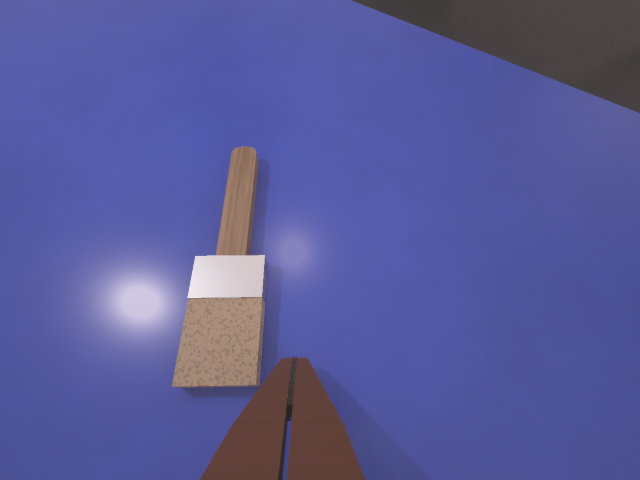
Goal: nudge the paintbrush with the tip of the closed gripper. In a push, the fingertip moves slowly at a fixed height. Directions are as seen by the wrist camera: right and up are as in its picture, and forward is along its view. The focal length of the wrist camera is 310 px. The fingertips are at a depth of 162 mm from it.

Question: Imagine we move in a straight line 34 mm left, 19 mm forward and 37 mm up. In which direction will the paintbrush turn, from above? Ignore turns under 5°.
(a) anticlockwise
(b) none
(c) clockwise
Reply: c

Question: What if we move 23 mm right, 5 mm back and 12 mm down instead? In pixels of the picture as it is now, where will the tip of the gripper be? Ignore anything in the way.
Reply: (339, 391)

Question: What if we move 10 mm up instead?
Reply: (294, 344)
